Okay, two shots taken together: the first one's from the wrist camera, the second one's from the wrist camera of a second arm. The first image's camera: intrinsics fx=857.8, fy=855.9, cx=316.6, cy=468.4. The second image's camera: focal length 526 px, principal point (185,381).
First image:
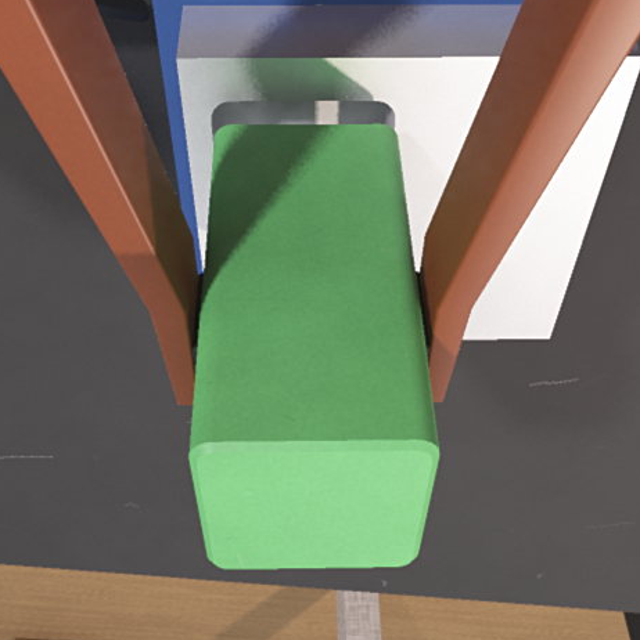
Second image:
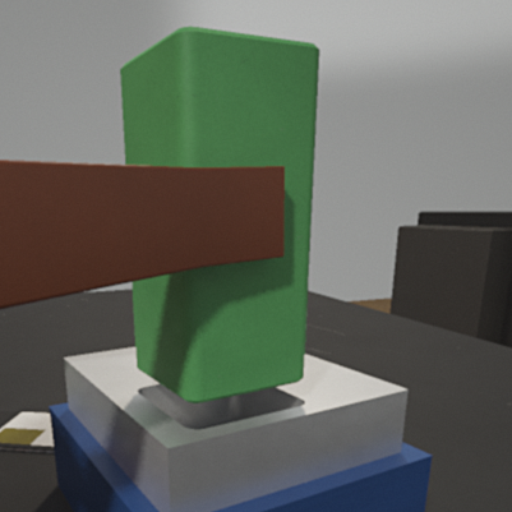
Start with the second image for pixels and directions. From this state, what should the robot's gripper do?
It's lined up and straight, so guide it straight in.
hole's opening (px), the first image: (303,181)
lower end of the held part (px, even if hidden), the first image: (306,198)
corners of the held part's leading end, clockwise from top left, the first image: (218,126), (393,125), (381,261), (231,261)
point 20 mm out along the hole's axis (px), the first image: (305,237)
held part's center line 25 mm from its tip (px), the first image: (308,273)
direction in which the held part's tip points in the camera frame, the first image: [-0.02, -0.82, 0.58]
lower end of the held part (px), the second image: (216,375)
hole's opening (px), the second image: (217,395)
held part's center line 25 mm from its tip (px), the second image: (216,293)
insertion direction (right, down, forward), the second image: [0.03, 0.95, 0.31]
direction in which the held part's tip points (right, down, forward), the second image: [0.02, 0.95, 0.32]
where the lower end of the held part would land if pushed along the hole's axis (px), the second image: (216,395)
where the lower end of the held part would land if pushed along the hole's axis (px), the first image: (305,180)
